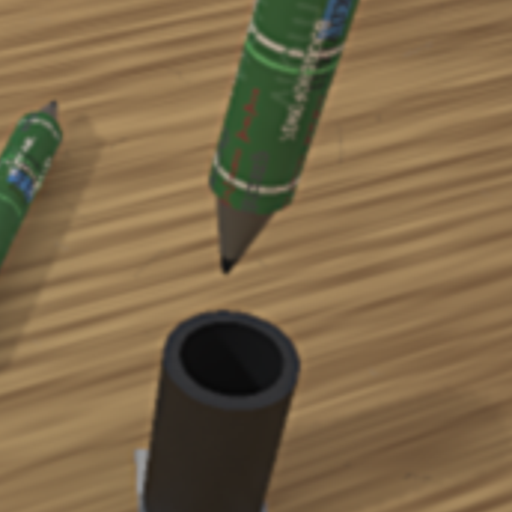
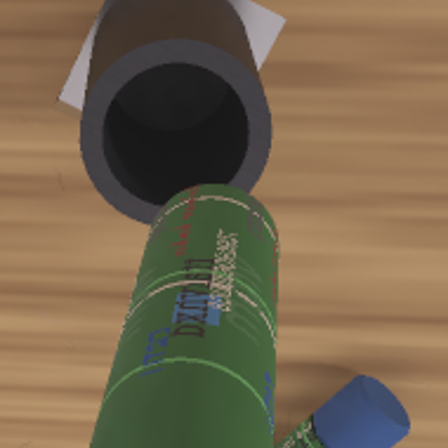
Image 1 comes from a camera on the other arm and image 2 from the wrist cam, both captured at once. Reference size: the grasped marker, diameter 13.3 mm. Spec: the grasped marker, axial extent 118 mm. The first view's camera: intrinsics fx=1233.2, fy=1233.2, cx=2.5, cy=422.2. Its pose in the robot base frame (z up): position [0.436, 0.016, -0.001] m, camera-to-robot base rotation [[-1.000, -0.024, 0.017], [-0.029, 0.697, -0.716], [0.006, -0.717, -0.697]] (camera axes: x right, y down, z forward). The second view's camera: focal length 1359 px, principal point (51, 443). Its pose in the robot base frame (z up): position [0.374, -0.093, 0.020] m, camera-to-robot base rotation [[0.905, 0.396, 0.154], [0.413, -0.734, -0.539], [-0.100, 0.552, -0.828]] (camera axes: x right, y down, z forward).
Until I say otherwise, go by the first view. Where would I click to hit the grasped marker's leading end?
(225, 272)
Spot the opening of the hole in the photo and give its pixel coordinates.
(231, 358)
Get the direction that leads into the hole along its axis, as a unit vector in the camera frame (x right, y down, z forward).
[0.00, 0.65, 0.76]
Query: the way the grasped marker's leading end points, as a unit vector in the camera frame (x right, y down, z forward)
[-0.09, 0.67, 0.74]
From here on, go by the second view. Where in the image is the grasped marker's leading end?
(220, 194)
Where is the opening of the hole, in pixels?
(175, 136)
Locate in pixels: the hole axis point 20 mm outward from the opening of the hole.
(178, 186)
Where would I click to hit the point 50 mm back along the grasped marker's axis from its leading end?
(192, 384)
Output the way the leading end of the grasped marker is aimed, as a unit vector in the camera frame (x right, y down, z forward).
[0.16, -0.47, 0.87]
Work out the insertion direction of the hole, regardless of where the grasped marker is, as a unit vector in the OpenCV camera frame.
[0.06, -0.48, 0.88]
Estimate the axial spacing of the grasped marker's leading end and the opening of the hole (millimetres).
22 mm
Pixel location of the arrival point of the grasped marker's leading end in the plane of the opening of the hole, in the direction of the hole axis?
(212, 138)
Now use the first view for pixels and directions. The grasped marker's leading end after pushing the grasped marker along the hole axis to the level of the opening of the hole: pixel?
(207, 365)
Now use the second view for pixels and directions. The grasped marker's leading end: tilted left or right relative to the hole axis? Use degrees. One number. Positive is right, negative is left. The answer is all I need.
5
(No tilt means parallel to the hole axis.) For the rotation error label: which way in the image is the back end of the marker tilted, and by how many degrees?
Left, 5°
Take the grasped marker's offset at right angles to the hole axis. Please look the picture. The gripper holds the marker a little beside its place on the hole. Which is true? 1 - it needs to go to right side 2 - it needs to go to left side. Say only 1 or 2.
2
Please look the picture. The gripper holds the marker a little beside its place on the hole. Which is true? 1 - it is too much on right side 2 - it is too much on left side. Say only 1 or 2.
1
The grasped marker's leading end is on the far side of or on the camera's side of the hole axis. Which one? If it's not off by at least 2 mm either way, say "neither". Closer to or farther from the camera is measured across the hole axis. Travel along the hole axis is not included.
neither
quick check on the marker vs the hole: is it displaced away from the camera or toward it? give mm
away from the camera, 1 mm
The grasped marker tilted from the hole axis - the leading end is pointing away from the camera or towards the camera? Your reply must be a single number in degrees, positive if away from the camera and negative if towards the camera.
1
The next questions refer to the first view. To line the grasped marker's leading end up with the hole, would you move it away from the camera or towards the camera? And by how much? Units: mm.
Away, 3 mm
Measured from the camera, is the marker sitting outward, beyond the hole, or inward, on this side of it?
Inward
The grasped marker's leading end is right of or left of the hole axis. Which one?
Left
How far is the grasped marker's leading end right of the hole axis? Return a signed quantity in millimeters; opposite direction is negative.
-4
